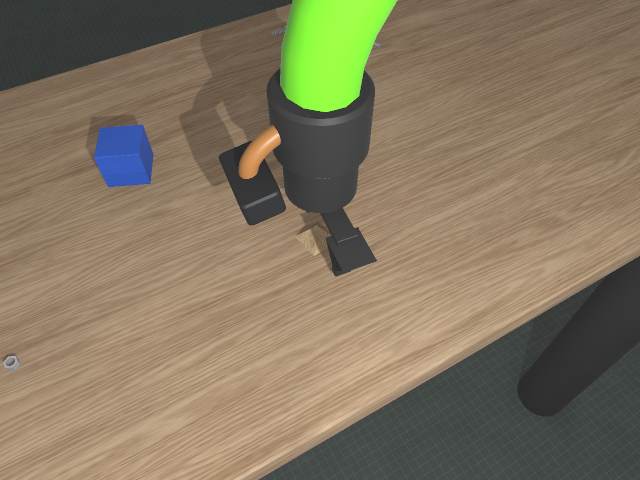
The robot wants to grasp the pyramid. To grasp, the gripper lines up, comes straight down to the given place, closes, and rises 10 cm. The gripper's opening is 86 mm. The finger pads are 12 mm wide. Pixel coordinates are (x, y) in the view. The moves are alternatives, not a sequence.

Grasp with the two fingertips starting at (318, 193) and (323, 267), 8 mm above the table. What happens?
It slips out of the fingers as they lift.

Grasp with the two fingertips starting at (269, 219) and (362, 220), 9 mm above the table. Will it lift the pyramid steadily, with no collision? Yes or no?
No
